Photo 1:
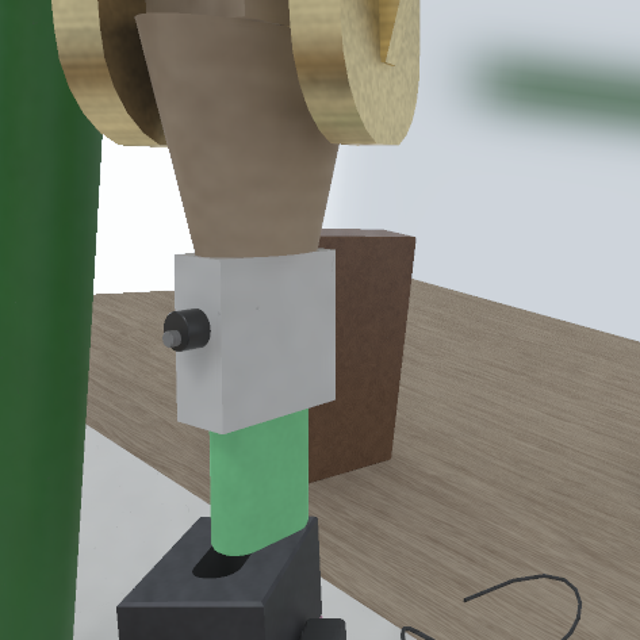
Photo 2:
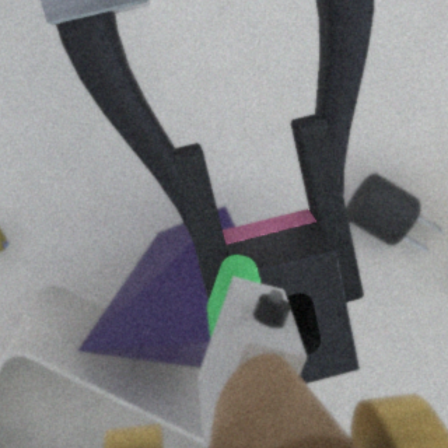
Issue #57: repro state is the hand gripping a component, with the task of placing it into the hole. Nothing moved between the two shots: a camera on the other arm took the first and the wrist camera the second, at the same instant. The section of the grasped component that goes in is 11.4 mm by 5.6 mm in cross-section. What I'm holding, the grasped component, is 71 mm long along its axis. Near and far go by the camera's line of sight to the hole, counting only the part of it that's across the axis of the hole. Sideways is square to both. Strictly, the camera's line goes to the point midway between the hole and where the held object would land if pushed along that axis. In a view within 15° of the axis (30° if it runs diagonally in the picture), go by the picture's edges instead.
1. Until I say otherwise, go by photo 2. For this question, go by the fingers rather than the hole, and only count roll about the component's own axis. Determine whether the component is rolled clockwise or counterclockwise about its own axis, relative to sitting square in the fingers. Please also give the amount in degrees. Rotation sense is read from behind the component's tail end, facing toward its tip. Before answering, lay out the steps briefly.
Across its tip, its midline runs from (215, 283) to (247, 292)
Square in the fingers, that would run from (214, 289) to (248, 286)
So it's rolled about 21° clockwise
=> clockwise, 21 deg
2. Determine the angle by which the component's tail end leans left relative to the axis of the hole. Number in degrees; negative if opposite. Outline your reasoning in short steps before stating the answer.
Tip at (231, 287)
30 mm back along its center line: (252, 397)
If it were straight, that would be at (260, 389)
The difference has a component of 10.0 px left
At about 8.58 px/mm, that's 10.0 / 8.58 = 1.2 mm
Its tail end leans asin(1.2 / 30) = 2° that way, so its tip points right
=> 2
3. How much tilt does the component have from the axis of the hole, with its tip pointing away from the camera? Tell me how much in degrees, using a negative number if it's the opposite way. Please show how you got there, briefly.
If it were straight, the component would be seen about 24° from end-on
It's seen about 26° from end-on
Its tail end leans 26 - 24 = 2° away from the camera, so its tip points towards the camera
=> -2
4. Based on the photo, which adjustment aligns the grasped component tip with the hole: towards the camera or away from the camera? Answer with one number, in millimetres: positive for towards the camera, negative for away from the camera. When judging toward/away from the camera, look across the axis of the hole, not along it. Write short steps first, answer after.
Photo 2: tip at (231, 287), hole at (299, 325)
Photo 1: tip at (261, 534), hole at (227, 554)
Let g be the gap along the axis, d the offset away from photo 2's camera, and s the offset to the right in photo 2
s ≈ -8.2 mm
In photo 2 it looks -9.3 mm out along the axis: 0.47 g + 0.88 d + 0.06 s = -9.3
In photo 1 it looks 1.5 mm out along the axis: 0.9 g + 0.42 d + 0.12 s = 1.5
Solving: g = 9.9 mm, d = -15.3 mm
=> -15.3
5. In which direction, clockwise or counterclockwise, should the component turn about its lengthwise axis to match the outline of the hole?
counterclockwise
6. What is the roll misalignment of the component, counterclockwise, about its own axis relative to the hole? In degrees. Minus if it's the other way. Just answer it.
-31
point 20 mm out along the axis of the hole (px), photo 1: (218, 409)
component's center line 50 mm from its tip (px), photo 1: (257, 82)
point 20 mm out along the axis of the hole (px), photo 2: (326, 385)
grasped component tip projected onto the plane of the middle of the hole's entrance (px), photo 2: (224, 263)
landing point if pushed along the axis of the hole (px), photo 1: (266, 617)
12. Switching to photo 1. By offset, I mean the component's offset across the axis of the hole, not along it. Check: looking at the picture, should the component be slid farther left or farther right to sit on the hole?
Farther left
